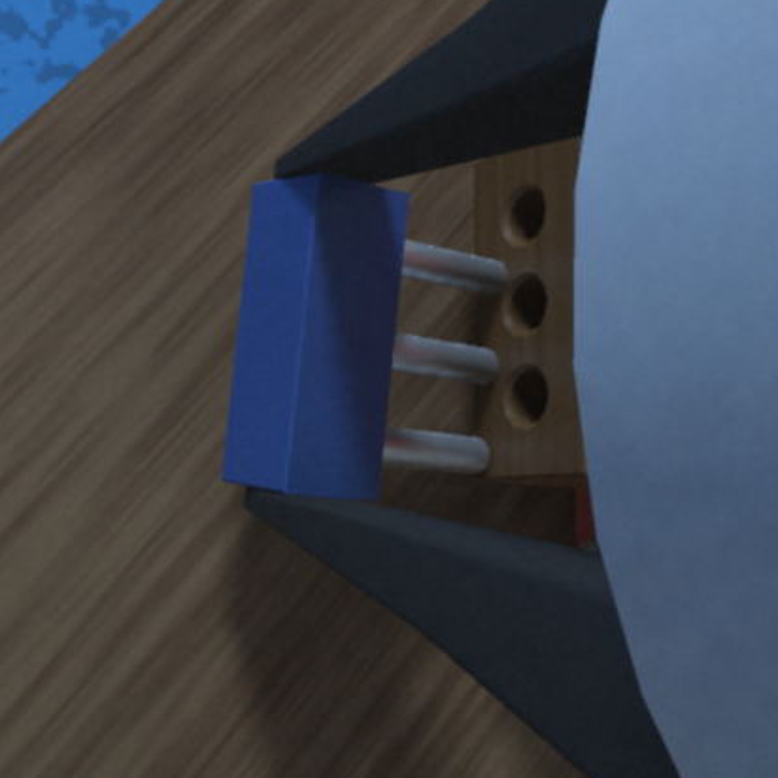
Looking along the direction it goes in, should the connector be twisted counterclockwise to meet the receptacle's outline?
Yes.
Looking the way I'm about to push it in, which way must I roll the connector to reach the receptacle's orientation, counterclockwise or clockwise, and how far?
Counterclockwise, 8°.
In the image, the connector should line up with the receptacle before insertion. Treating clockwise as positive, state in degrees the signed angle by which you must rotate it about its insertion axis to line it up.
-8°
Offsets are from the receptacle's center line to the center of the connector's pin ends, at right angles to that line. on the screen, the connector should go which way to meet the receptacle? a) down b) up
b
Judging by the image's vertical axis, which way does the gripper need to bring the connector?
Up
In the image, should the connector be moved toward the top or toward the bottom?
Top
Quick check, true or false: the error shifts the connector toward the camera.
False
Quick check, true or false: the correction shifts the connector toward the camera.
True
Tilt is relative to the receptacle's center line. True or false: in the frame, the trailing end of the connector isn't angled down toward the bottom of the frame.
True
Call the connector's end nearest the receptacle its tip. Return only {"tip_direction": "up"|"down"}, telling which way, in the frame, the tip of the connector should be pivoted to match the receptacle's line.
{"tip_direction": "up"}
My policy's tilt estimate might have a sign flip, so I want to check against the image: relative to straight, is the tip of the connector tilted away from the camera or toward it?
The tip is tilted away from the camera.
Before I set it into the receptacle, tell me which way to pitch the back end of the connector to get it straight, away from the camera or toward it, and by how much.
Away from the camera by 8°
